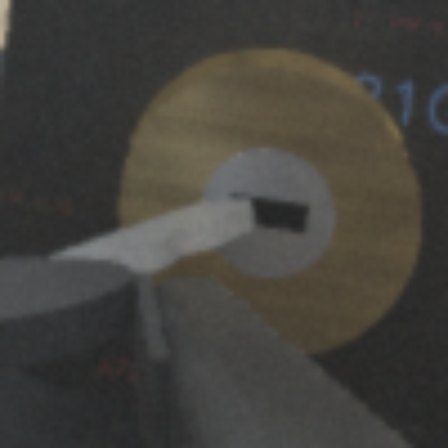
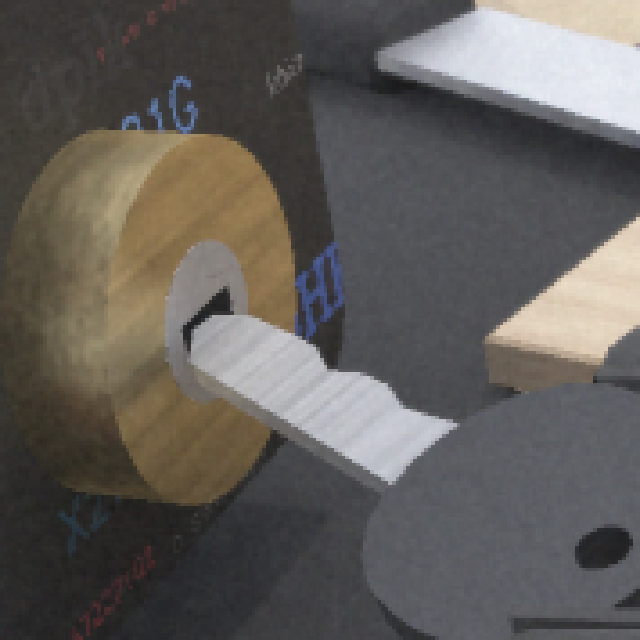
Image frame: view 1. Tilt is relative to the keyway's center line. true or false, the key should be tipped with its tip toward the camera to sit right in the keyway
true
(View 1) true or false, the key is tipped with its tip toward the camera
false
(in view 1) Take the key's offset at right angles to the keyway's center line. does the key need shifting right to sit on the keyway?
yes
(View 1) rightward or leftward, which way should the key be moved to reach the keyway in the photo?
rightward
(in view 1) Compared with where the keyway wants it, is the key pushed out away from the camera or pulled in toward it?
Pulled in
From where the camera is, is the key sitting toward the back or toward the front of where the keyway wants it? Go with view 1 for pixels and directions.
front
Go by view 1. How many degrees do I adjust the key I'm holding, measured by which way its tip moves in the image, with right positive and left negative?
-29°
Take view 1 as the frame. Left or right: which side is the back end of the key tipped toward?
Left
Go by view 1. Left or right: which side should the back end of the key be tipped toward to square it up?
Right
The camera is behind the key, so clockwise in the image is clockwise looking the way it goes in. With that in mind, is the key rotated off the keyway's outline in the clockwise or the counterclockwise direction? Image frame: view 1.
It's rotated off in the counterclockwise direction.
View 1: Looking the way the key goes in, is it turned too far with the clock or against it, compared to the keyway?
Against it
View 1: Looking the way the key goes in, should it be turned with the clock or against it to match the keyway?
With it
